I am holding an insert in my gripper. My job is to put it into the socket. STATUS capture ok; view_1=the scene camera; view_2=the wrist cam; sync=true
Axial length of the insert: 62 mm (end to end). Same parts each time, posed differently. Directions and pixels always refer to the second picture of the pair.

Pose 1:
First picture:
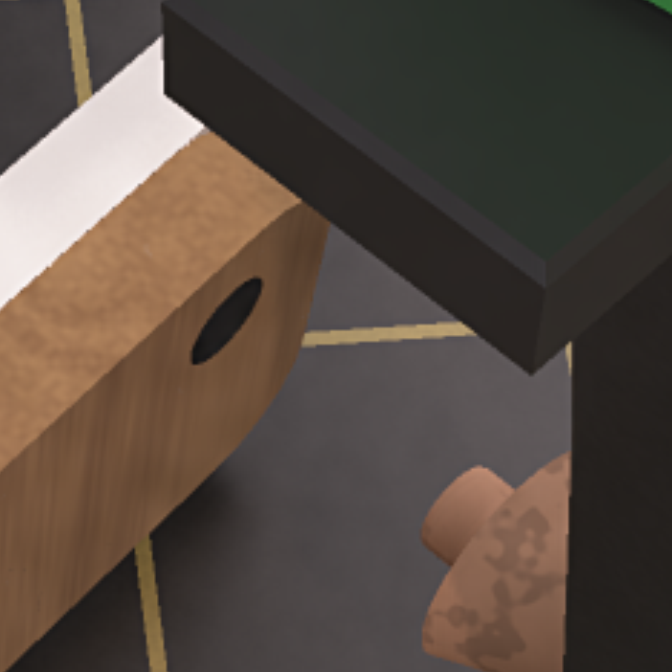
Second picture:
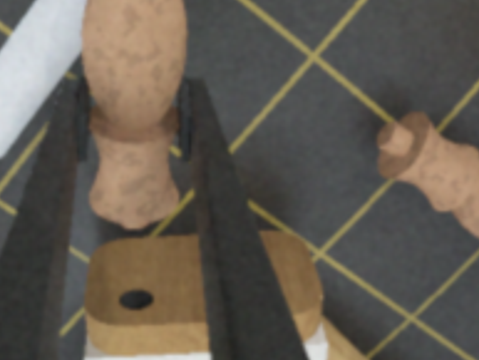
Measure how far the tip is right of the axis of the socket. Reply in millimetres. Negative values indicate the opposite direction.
1.1
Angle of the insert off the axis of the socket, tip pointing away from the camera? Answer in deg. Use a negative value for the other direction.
7
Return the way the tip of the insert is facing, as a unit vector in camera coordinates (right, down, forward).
[0.00, 0.88, 0.48]

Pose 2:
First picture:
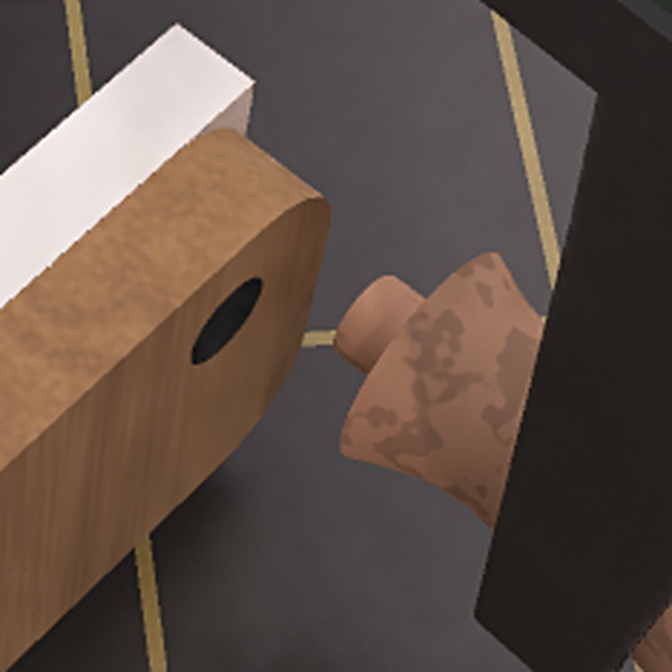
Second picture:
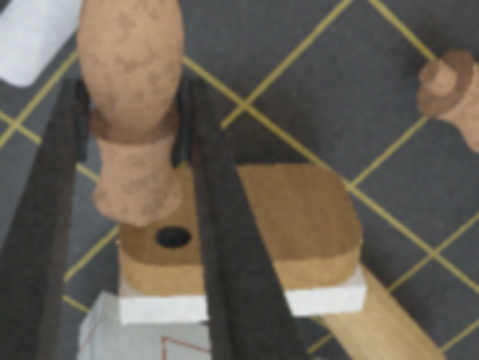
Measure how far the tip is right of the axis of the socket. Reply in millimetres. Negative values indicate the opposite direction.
-7.9
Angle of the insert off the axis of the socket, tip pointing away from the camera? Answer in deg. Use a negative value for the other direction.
2
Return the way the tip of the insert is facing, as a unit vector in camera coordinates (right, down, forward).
[0.04, 0.85, 0.52]

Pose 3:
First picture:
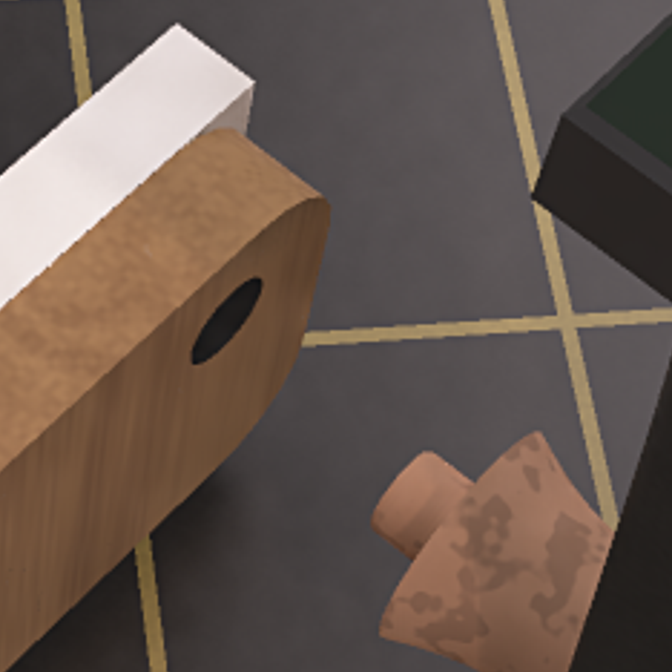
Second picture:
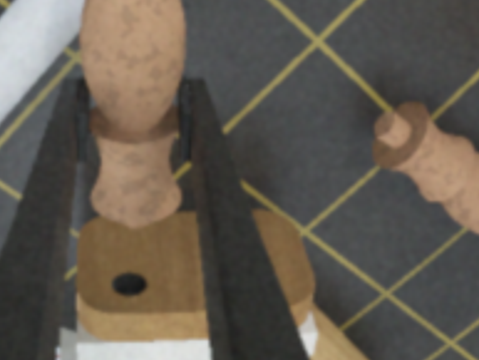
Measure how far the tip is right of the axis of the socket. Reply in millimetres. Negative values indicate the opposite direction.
1.7
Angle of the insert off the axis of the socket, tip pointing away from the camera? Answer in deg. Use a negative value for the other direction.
1
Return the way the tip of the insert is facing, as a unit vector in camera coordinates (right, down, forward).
[0.02, 0.87, 0.49]

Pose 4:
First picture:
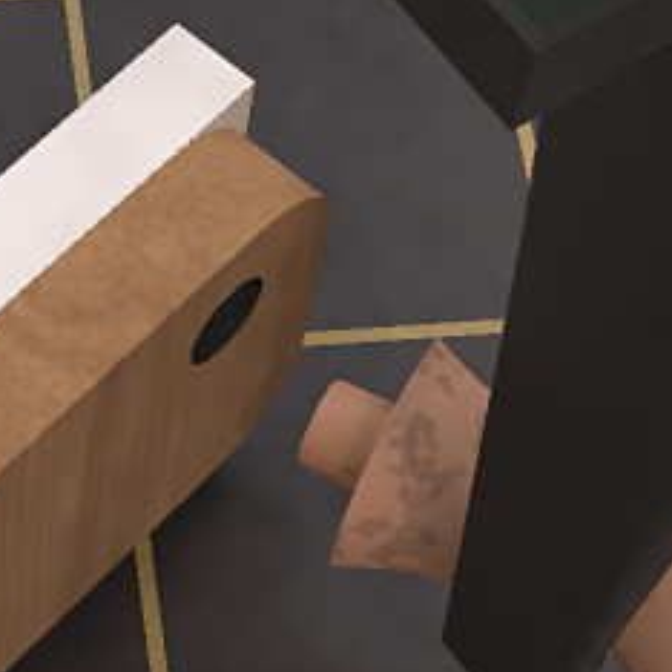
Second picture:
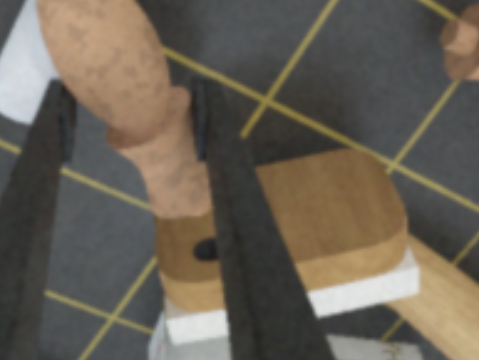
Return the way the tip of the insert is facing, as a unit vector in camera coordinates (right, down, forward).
[0.48, 0.76, 0.43]
